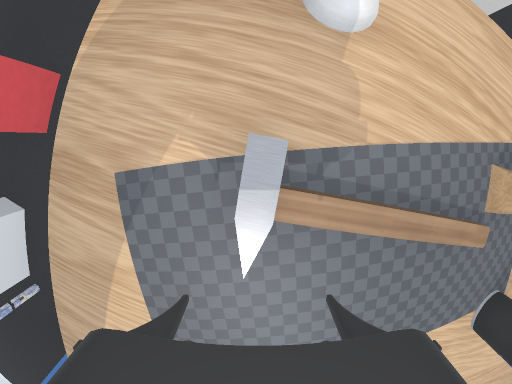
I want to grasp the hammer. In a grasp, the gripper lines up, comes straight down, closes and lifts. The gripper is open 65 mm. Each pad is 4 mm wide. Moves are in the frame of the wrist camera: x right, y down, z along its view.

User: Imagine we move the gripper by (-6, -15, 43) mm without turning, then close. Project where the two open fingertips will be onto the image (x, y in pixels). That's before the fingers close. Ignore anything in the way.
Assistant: (195, 247) and (299, 248)

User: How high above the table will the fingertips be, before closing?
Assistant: 32 mm

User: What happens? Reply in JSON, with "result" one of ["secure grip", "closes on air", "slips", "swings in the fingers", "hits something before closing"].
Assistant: {"result": "closes on air"}
